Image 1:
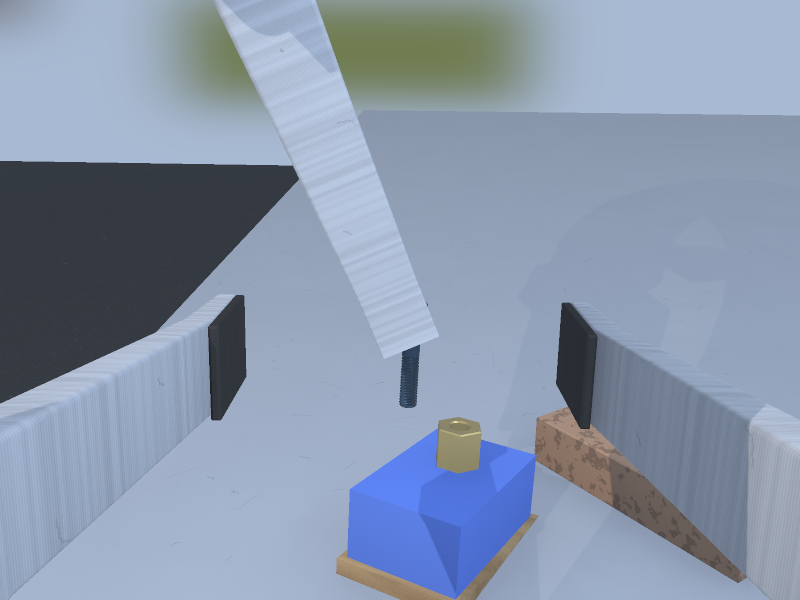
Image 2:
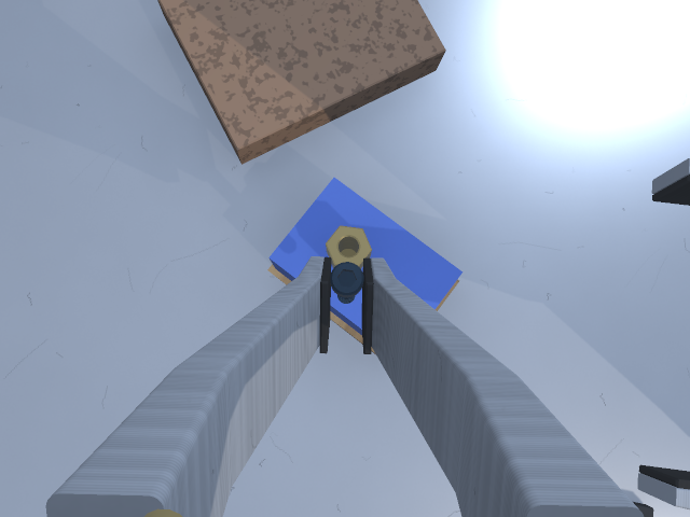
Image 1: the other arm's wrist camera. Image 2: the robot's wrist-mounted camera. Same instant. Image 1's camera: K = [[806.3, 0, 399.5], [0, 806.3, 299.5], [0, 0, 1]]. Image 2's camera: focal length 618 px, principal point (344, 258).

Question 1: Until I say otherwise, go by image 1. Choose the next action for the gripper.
Move the gripped piece 18 mm right and 2 mm away from the camera. Then guide it straight in.

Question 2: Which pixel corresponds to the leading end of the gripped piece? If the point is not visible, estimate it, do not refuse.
(407, 404)

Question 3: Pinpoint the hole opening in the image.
(459, 425)

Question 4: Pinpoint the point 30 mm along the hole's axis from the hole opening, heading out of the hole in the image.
(466, 341)

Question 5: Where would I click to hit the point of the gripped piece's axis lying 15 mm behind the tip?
(410, 362)

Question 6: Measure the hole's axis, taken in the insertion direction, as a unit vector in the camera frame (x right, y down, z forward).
[-0.05, 0.97, 0.25]

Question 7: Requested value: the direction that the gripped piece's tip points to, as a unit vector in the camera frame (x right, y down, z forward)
[-0.05, 0.97, 0.25]

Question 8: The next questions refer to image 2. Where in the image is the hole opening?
(348, 246)

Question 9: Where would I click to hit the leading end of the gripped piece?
(346, 295)

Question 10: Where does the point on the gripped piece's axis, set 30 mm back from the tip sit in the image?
(346, 281)

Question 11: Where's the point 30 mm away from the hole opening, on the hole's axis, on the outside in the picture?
(349, 225)

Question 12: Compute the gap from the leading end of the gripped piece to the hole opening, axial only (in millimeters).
7 mm

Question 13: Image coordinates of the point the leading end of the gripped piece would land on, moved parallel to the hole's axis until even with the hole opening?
(346, 297)

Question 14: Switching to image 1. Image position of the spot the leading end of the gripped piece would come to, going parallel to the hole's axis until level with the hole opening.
(406, 424)
